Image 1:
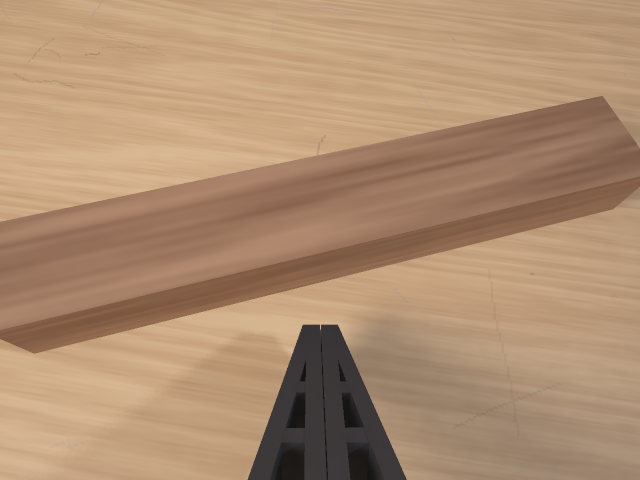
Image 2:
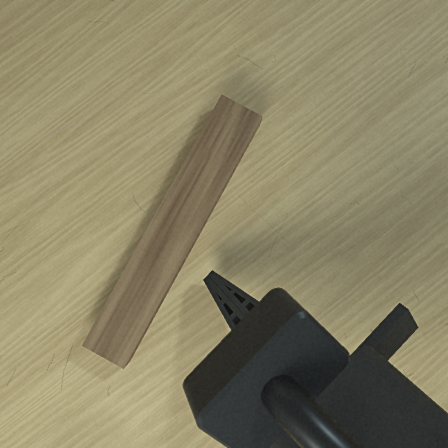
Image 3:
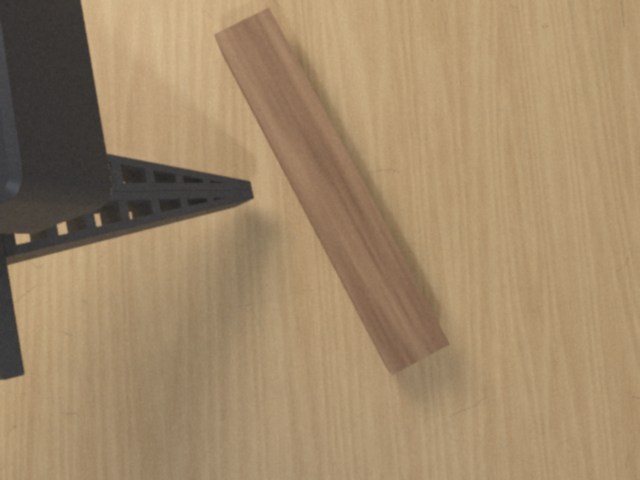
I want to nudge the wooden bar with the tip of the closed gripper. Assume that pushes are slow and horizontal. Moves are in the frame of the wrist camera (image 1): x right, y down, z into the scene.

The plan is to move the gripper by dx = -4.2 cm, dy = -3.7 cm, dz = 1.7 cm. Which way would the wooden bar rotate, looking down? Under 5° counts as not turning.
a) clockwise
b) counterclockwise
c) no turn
a

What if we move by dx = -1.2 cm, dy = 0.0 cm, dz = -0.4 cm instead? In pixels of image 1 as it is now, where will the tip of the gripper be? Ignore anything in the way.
[270, 357]

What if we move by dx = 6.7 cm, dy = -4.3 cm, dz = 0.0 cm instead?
[588, 181]

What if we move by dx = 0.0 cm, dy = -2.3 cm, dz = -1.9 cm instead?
[319, 263]

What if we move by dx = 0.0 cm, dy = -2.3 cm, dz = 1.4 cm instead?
[319, 257]
